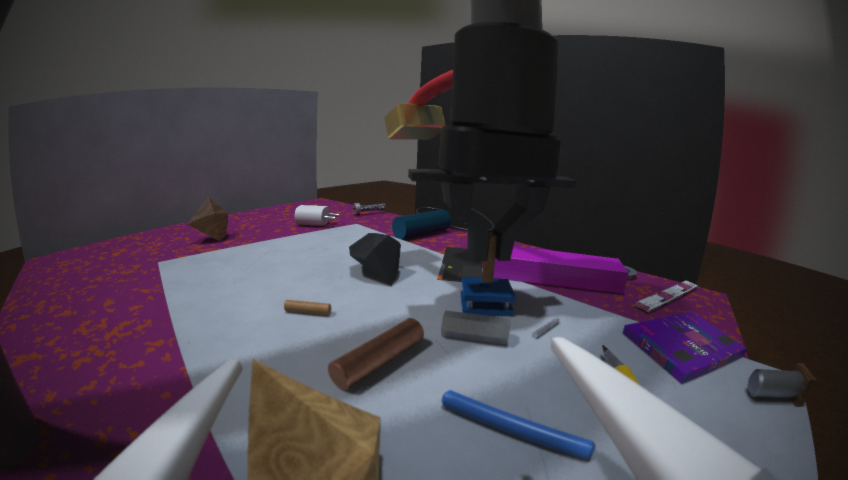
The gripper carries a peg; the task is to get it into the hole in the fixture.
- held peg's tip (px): (487, 281)
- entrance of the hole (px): (484, 285)
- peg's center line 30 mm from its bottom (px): (490, 242)
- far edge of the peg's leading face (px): (487, 279)
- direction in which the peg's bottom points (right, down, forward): [-0.03, 0.98, 0.22]
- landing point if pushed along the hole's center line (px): (486, 290)
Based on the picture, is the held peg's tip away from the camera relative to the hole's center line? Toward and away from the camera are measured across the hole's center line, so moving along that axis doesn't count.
no
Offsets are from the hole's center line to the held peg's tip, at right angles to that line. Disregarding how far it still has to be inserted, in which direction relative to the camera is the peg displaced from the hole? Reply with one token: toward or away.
toward
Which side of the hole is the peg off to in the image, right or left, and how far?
Right, 1.7 mm
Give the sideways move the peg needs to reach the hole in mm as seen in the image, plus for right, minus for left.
-1.7 mm
